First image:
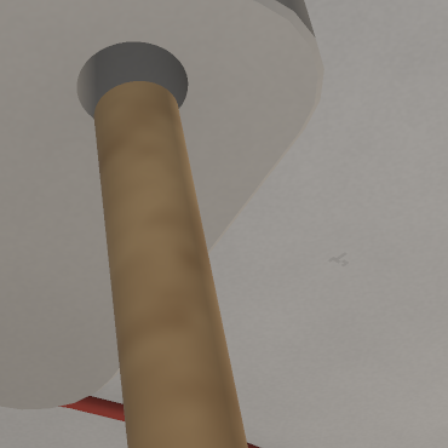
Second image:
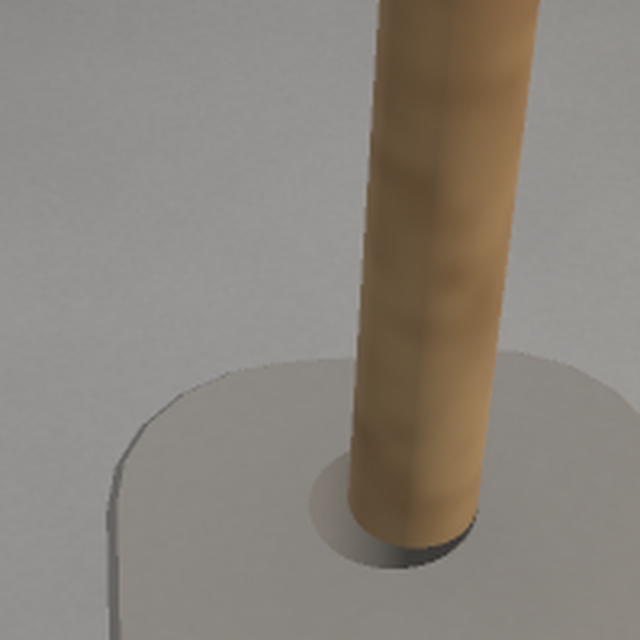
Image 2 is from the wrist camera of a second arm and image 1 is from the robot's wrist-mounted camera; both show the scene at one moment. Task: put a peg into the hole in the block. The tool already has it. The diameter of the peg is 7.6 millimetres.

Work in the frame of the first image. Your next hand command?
Tilt the peg's back end 3.4° to the left, pivoting on its leading end. Move the peg 1.7 mm nearer to the camera. Then push it straight in.

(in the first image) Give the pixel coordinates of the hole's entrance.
[132, 87]

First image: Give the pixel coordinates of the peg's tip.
[136, 114]

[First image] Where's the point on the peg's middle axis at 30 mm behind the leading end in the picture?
[179, 399]

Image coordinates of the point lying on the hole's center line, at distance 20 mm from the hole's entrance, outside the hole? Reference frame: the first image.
[141, 251]

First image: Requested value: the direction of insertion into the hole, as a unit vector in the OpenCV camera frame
[0.00, -0.66, 0.75]

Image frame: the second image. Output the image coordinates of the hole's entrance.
[393, 503]

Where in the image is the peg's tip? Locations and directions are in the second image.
[412, 498]

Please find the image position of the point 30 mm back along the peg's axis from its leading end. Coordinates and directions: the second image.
[451, 80]

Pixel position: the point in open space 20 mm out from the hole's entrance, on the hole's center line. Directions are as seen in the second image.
[394, 253]

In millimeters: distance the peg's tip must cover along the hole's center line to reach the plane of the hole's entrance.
1.9 mm

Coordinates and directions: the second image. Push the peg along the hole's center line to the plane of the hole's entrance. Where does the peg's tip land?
[412, 519]

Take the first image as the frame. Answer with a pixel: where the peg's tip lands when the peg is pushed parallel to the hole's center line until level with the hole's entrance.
[135, 101]
